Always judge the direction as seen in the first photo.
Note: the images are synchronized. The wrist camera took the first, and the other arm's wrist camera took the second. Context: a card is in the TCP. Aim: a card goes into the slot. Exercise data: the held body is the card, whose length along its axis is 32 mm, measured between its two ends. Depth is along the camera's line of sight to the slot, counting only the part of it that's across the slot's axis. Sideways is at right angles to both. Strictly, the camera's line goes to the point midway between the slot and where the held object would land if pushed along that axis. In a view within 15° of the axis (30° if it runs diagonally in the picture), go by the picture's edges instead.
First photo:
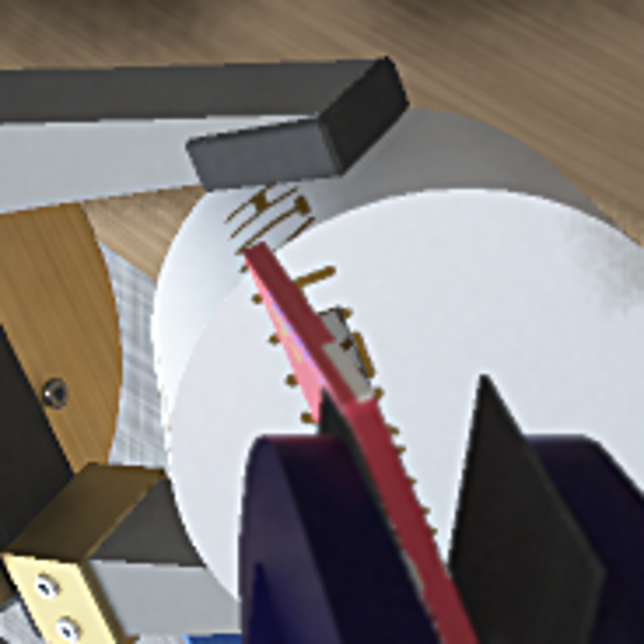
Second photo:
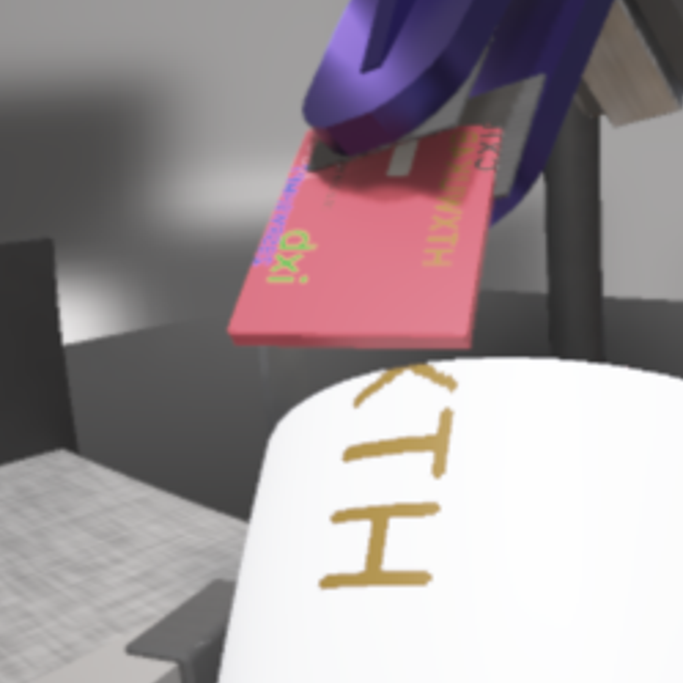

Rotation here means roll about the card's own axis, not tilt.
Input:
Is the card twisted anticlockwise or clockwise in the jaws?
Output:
anticlockwise
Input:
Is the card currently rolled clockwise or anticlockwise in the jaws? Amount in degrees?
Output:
25° anticlockwise
